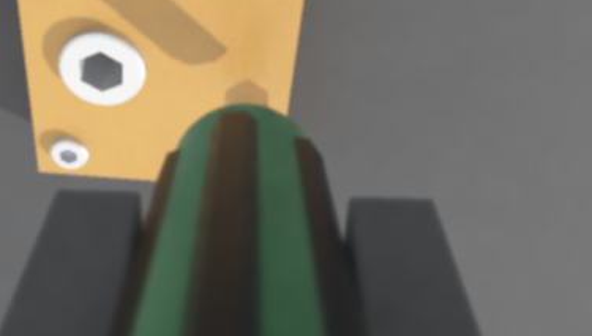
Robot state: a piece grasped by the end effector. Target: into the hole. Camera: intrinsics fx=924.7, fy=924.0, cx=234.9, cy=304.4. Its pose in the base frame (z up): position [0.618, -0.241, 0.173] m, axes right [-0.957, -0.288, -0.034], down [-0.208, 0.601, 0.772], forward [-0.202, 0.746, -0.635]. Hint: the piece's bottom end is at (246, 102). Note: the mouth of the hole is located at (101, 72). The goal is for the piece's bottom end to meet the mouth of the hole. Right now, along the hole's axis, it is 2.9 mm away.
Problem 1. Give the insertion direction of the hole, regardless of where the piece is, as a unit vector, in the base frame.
[0.00, 0.00, -1.00]
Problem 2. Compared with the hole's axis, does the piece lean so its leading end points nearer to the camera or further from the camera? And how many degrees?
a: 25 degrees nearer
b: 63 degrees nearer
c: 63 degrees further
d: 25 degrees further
d
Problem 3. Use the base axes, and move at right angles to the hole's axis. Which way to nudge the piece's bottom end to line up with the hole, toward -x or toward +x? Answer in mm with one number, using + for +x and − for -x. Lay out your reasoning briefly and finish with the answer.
Move to the right ≈ -21.6 mm, along [-0.99, -0.14, 0.00]
Move further from the camera ≈ 0.5 mm, along [-0.14, 0.99, 0.00]
x: -21.6 × -0.99 + 0.5 × -0.14 = 21.3 mm
Final answer: 21.3
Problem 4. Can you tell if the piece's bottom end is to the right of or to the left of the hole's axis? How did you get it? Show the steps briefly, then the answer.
Leading end at (246, 102), hole at (101, 72)
Gap along the axis ≈ 2.9 mm
Pushed straight in, it lands at (246, 90)
Its miss has a component of 146.8 px to the right
Scale that way ≈ 6.81 px/mm
Offset = 146.8 / 6.81 = 21.6 mm
Final answer: Right
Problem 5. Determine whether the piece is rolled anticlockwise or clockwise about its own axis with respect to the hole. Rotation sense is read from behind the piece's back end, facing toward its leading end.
Anticlockwise
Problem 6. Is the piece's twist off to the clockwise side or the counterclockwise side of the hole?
counterclockwise
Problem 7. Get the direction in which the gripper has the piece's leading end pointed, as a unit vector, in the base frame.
[-0.11, 0.42, -0.90]
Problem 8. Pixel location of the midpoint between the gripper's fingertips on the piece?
(243, 257)
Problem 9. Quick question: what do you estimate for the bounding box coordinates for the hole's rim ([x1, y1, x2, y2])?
[78, 52, 123, 91]
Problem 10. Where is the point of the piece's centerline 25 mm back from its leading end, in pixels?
(245, 148)
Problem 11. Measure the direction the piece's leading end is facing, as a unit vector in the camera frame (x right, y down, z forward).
[0.02, -0.42, 0.91]
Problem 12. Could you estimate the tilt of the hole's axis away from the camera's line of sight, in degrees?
38 degrees
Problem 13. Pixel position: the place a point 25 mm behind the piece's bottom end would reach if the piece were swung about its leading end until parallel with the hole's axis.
(241, 224)
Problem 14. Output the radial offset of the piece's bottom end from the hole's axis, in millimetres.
21.6 mm
